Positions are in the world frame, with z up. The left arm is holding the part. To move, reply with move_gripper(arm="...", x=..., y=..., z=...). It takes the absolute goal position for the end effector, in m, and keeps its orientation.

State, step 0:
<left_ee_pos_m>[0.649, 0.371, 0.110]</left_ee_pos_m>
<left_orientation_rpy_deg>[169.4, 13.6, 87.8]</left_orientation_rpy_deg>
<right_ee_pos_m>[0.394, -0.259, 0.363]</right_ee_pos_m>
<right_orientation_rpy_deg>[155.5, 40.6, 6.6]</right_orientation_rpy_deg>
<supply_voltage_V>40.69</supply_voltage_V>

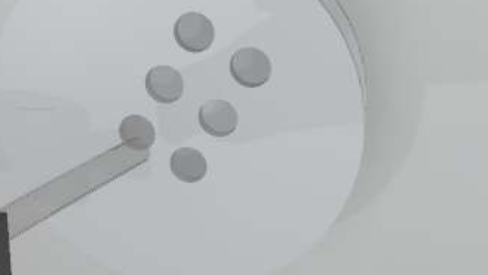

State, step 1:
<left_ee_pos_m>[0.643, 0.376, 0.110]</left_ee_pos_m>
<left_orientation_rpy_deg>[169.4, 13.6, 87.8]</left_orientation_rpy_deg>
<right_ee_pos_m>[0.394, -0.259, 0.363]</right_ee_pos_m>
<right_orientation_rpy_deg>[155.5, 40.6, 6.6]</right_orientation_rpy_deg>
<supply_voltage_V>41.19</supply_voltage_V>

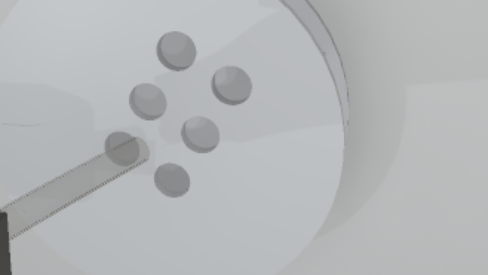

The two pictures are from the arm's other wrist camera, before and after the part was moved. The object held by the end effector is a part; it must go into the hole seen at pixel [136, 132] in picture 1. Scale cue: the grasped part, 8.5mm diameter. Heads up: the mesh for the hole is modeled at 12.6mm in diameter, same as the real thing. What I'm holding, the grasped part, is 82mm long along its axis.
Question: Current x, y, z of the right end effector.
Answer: [0.394, -0.259, 0.363]
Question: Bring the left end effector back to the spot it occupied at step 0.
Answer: move_gripper(arm="left", x=0.649, y=0.371, z=0.110)
